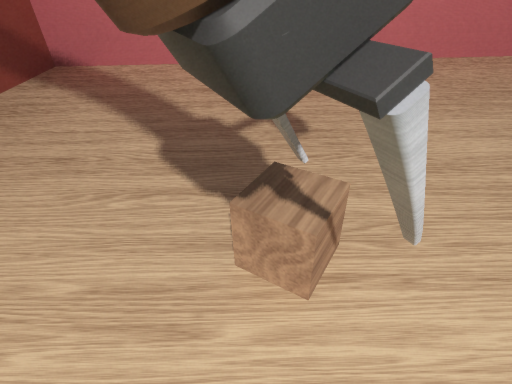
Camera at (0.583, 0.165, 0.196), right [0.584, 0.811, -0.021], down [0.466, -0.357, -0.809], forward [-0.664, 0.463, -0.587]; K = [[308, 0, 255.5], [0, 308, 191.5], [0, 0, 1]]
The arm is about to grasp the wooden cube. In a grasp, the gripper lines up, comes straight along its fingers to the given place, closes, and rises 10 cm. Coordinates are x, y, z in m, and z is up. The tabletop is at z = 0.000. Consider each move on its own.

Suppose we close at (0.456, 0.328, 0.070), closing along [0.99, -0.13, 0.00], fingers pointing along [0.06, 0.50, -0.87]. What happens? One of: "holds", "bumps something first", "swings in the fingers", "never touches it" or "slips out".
never touches it

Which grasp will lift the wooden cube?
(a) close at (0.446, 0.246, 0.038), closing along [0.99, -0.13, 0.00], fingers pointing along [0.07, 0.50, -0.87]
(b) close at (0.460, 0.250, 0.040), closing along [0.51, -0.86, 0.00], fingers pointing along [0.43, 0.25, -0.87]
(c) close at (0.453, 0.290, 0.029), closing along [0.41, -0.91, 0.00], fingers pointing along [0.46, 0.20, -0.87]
(c)

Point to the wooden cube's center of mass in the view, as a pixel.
(290, 226)
